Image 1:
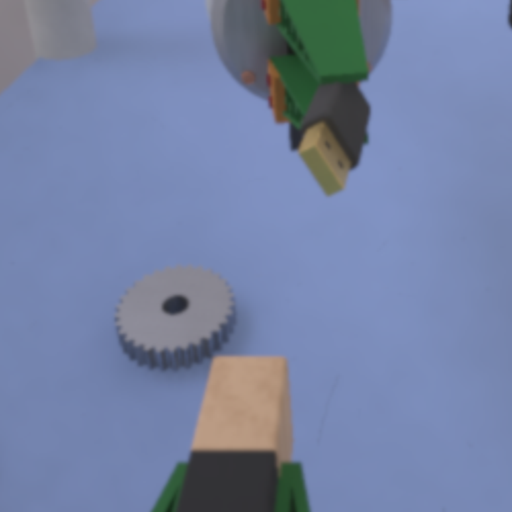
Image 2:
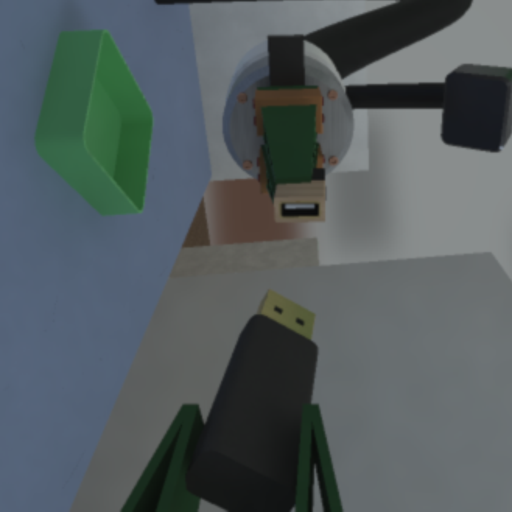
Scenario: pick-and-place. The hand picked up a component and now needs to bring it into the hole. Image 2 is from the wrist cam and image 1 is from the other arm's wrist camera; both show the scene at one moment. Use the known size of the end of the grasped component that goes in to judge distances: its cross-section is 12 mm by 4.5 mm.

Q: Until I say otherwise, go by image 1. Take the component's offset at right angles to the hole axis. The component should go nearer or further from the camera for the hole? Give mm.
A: Further, 1.3 mm.

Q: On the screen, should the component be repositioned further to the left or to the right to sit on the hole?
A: It should be repositioned further to the left.

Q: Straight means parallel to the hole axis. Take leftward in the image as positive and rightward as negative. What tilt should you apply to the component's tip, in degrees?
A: -7°

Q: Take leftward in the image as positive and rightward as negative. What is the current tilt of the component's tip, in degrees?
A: 7°

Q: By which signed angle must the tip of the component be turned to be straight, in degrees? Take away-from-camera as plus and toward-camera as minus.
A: +3°

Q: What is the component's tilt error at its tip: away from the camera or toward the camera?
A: The tip is off by 3° toward the camera.
